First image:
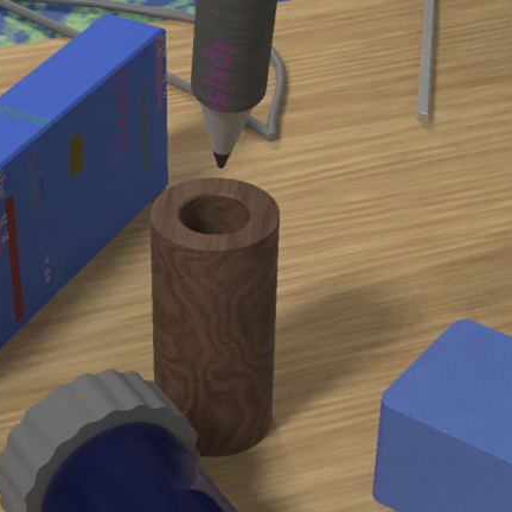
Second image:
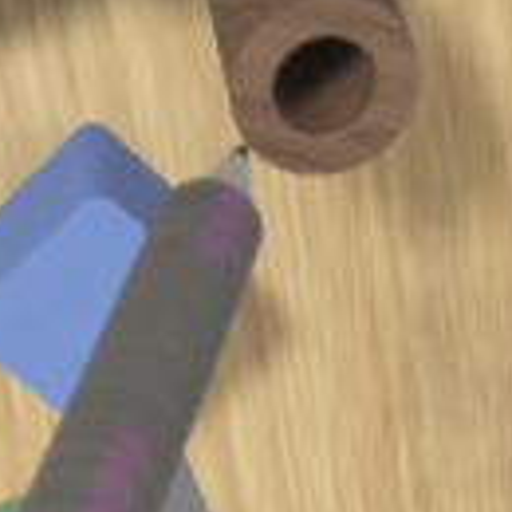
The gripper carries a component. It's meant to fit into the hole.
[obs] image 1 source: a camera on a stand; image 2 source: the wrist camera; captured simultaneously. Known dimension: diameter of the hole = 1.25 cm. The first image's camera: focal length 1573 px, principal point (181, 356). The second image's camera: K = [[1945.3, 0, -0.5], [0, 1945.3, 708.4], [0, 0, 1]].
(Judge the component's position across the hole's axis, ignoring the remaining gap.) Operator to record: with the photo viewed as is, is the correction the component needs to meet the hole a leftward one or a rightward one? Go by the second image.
Rightward
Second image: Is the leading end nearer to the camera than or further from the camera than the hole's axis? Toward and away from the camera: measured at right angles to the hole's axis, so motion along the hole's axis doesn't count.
nearer
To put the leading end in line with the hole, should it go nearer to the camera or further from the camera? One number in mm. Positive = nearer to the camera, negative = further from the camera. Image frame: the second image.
-4
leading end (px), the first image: (220, 165)
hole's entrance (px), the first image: (214, 213)
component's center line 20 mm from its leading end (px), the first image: (229, 78)
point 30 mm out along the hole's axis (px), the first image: (216, 60)
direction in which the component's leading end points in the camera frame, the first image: [-0.04, 0.56, 0.82]
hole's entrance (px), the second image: (324, 88)
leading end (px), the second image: (242, 149)
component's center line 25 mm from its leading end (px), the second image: (196, 258)
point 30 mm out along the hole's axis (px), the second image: (361, 207)
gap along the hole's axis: 17 mm
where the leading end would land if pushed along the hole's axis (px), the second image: (228, 84)
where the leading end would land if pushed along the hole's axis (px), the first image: (220, 251)
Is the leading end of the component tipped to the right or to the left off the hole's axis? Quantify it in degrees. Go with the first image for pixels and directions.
3° left
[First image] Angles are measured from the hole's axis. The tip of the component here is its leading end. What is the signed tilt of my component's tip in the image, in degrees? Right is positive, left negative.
-3°
